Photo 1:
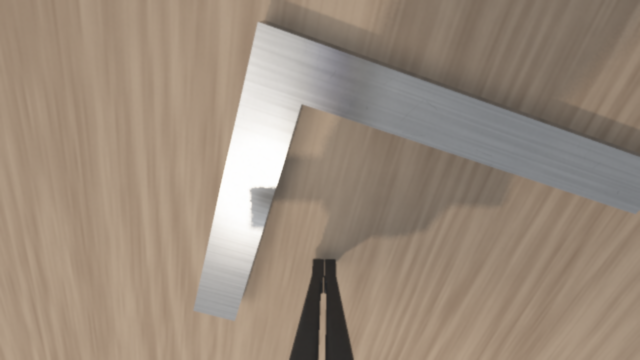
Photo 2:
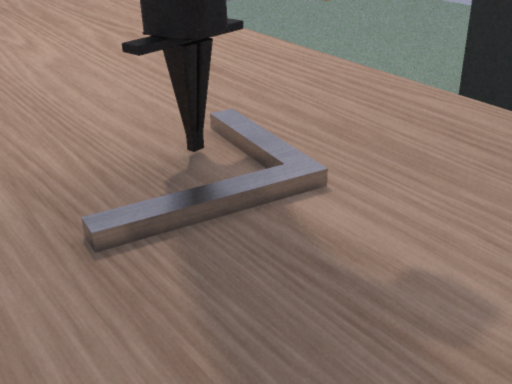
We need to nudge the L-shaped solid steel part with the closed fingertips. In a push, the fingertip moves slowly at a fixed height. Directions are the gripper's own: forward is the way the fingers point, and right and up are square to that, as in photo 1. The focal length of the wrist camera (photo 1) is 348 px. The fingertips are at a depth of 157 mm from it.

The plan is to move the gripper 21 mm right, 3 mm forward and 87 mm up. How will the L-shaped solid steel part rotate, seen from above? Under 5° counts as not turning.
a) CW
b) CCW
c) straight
c
